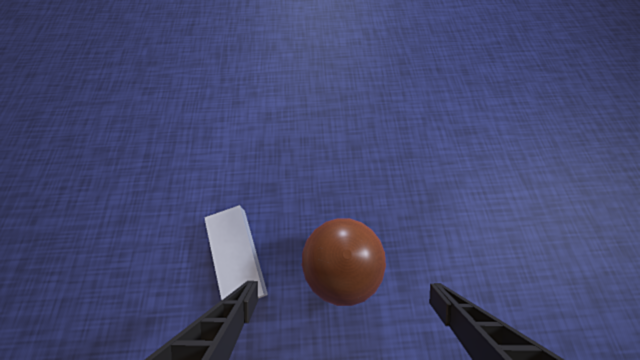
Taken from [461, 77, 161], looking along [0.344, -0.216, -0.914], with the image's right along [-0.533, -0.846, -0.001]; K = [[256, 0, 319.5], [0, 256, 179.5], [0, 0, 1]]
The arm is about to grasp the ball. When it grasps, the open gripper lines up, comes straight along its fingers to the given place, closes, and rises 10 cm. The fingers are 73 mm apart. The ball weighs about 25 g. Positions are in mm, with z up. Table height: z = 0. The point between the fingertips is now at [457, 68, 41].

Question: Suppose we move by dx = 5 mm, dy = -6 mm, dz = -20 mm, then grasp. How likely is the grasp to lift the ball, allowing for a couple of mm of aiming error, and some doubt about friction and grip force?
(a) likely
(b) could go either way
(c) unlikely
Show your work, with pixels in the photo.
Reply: Open fingertips: [272, 274] and [415, 276]
Their height above the table: 22 mm
Way in: clear.
The fingers overlap it by 17 mm from their tips.
Width at the pads: 41 mm
Once gripped, the pads press on it about 20° from head-on.
Weight: about 25 g
Center of mass: [343, 260]
The pads can hold that.
Answer: a

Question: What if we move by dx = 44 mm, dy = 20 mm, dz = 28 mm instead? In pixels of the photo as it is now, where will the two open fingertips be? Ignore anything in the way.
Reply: [139, 211] and [335, 213]

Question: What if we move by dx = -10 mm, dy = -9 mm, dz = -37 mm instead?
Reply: [295, 298] and [427, 300]

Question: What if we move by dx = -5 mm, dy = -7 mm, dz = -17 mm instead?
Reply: [283, 291] and [433, 293]
